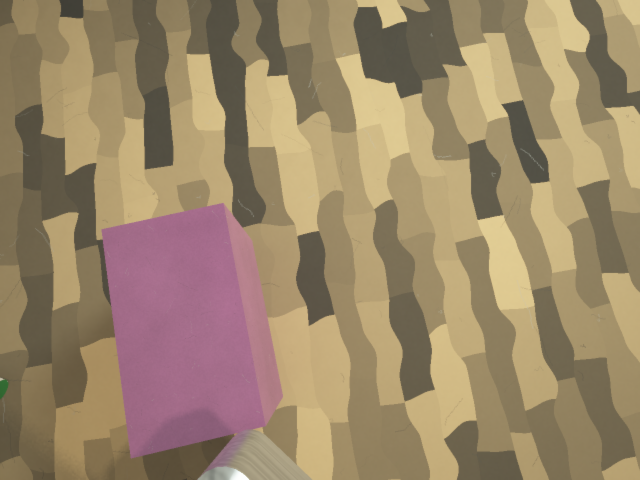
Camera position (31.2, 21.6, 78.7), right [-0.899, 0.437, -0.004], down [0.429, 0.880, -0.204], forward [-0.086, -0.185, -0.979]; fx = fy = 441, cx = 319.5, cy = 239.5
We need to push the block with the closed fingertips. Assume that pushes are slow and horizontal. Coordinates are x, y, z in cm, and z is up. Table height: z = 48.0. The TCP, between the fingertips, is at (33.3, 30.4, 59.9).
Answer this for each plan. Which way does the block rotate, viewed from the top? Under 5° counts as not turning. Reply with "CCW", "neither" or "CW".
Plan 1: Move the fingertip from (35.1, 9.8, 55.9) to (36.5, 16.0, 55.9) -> neither
